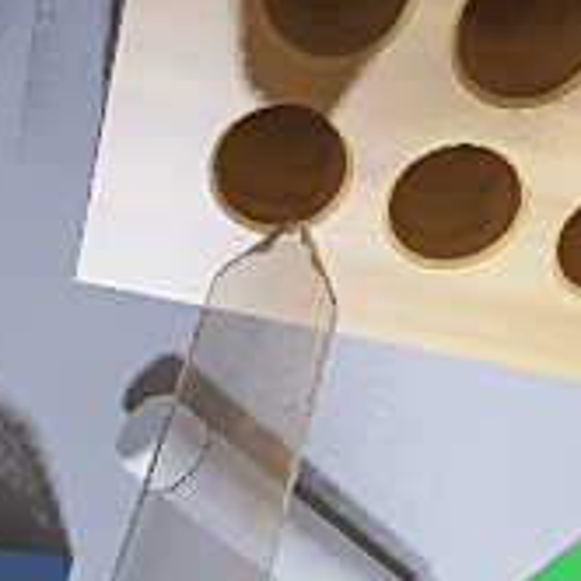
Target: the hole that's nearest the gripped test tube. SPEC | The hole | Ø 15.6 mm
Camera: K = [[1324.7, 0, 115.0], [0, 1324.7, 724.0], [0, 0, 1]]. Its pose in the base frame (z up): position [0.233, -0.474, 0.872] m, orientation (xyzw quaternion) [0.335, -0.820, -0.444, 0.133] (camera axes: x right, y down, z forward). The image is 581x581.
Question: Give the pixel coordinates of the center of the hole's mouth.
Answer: (280, 171)
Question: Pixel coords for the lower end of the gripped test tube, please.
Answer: (295, 232)
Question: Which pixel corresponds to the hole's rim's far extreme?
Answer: (280, 229)
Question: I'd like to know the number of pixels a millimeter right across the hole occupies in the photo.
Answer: 8.6
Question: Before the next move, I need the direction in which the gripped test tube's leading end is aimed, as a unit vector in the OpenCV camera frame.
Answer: [0.26, -0.82, 0.50]
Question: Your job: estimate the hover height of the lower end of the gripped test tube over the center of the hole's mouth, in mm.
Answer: 10
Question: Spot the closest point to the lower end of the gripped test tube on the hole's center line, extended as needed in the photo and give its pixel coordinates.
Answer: (279, 222)
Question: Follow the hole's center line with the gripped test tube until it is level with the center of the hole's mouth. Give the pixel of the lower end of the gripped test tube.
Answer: (295, 182)
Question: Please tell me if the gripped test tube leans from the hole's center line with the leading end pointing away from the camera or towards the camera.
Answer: towards
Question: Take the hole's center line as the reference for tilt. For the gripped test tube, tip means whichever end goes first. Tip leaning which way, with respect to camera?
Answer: Toward the camera.
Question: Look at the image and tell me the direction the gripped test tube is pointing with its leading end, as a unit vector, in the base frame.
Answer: [-0.10, -0.17, -0.98]
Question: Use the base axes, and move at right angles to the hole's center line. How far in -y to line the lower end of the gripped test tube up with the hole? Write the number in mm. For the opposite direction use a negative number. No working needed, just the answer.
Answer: 0
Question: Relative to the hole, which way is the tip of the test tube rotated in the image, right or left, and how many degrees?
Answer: Right, 11 degrees
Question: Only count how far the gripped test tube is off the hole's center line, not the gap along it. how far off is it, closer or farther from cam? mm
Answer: farther, 1 mm
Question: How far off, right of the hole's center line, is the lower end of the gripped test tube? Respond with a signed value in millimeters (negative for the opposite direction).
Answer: +2
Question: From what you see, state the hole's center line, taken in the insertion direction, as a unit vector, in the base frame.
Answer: [0.00, 0.00, -1.00]
